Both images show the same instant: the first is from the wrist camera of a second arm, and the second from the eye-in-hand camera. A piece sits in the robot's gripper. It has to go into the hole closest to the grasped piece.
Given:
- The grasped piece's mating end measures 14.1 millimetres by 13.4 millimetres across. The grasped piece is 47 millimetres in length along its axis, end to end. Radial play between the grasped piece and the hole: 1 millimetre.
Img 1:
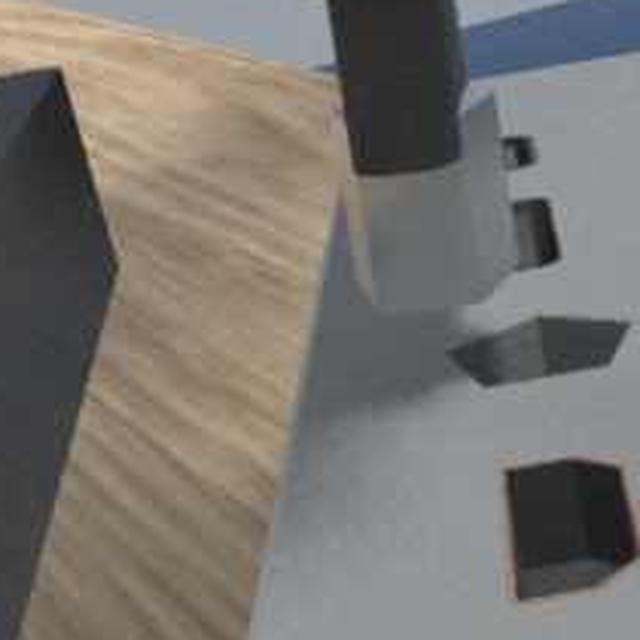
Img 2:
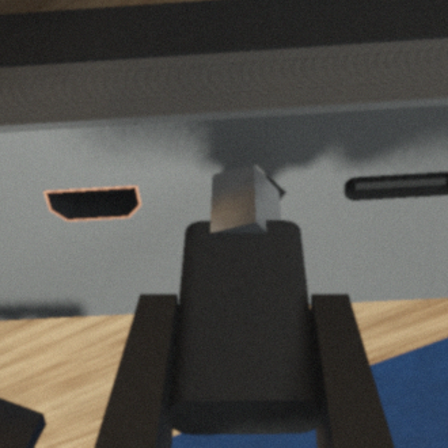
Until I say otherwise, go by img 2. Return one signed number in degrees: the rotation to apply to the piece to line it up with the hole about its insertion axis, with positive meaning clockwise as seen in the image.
-4

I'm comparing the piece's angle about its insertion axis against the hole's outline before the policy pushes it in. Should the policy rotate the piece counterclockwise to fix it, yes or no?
Yes.

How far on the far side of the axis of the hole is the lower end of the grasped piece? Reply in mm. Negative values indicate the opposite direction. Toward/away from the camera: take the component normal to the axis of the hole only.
-8

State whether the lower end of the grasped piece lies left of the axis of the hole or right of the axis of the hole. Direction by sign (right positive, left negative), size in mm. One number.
-1

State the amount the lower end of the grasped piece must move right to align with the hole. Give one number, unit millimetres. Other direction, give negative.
1

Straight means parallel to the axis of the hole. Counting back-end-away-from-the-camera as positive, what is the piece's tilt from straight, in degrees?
2 degrees

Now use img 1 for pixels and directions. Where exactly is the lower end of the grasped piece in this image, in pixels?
[437, 286]

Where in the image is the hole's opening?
[541, 346]

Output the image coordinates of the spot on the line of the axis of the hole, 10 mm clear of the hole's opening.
[522, 237]

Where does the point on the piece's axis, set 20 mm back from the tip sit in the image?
[403, 59]

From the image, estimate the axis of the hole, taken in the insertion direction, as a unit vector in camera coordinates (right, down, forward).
[0.15, 0.97, 0.21]

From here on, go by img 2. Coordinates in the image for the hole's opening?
[246, 195]

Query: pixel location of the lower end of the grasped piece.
[242, 189]

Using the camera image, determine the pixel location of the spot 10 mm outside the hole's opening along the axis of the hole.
[247, 227]

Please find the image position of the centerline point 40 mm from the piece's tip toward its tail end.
[244, 372]

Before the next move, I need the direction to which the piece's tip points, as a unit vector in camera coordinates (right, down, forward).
[-0.01, -0.55, 0.84]

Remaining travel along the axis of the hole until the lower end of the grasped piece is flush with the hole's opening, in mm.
7 mm

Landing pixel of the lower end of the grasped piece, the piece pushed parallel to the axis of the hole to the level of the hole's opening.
[242, 167]

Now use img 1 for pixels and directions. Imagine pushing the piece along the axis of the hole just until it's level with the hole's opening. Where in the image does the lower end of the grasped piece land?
[451, 363]

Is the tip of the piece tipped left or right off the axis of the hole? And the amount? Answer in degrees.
Left, 2°
